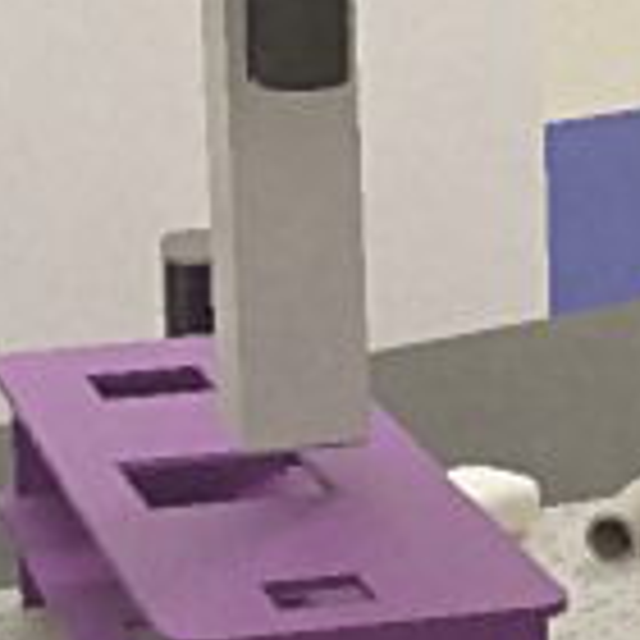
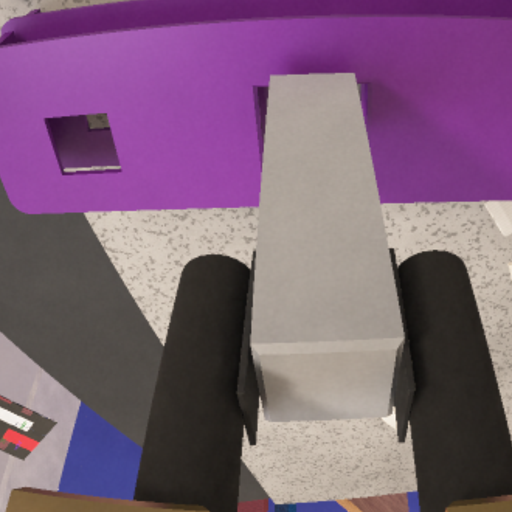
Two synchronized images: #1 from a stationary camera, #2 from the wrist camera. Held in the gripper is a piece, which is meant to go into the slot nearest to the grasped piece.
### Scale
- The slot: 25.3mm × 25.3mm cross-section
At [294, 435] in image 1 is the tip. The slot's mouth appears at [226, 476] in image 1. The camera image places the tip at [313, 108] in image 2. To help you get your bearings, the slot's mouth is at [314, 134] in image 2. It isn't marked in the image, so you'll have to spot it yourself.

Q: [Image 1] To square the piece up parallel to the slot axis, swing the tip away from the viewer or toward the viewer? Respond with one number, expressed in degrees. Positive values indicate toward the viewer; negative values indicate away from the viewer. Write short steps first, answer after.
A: If it were straight, the piece would be seen about 76° from end-on
It's seen about 74° from end-on
Its back end leans 76 - 74 = 2° toward the viewer, so its tip points away from the viewer
=> 2
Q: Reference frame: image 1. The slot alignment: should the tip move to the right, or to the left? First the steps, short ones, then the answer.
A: Tip at [294, 435], slot at [226, 476]
Gap along the axis ≈ 5.0 mm
Pushed straight in, it lands at [295, 470]
Its miss has a component of 69.7 px to the right
Scale that way ≈ 7.24 px/mm
Offset = 69.7 / 7.24 = 9.6 mm
=> left
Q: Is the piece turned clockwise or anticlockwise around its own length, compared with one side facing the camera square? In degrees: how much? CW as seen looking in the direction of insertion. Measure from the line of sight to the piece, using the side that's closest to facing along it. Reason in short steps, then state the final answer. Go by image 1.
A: Across its tip, its midline runs from [237, 440] to [350, 429]
Square to the camera, that would run from [236, 437] to [352, 432]
So it's rolled about 11° anticlockwise
=> anticlockwise, 11°
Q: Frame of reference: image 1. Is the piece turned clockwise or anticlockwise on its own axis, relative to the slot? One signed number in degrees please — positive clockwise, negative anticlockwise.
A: 1
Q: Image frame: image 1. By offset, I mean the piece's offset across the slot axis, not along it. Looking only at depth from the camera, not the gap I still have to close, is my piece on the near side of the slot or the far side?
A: It's on the far side.
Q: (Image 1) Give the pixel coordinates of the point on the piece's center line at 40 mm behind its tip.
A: [282, 152]
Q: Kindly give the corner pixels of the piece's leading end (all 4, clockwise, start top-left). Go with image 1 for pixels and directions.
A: [226, 425], [338, 414], [363, 444], [248, 456]
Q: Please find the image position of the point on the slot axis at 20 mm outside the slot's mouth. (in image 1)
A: [220, 334]
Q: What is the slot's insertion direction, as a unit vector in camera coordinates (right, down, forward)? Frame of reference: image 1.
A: [0.03, 0.99, 0.15]
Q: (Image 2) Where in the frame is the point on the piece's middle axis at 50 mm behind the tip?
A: [322, 270]
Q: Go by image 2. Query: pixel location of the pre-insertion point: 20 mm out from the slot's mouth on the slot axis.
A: [314, 184]
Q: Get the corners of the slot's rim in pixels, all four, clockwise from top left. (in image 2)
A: [256, 89], [368, 85], [366, 176], [265, 178]
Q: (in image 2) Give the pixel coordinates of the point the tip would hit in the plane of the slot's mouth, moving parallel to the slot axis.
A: [313, 98]
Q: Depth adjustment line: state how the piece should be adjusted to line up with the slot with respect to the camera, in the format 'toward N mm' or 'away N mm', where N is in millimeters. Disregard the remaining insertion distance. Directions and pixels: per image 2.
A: away 9.8 mm
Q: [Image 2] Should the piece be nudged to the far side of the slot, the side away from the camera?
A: Yes
